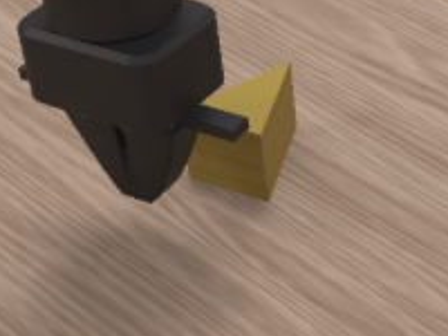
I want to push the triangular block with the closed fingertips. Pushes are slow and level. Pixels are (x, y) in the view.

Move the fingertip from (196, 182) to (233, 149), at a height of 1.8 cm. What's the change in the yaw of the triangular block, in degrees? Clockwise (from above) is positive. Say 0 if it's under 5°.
0
